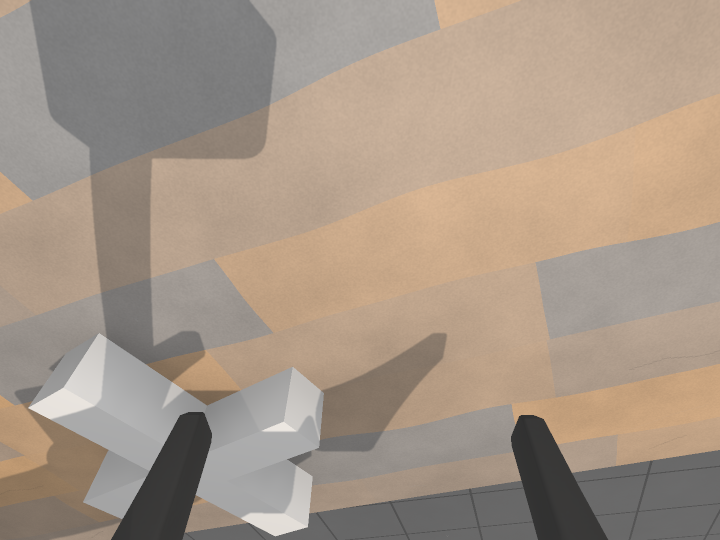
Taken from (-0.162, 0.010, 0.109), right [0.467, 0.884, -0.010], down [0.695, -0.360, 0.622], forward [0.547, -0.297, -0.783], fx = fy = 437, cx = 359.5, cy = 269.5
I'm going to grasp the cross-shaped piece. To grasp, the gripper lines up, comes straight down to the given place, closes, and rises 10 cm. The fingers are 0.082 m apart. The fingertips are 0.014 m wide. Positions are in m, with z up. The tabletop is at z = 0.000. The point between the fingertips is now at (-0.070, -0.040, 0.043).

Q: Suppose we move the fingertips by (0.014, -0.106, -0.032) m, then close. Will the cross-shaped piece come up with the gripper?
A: No.

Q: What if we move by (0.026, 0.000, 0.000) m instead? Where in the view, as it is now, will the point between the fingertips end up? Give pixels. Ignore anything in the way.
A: (401, 469)
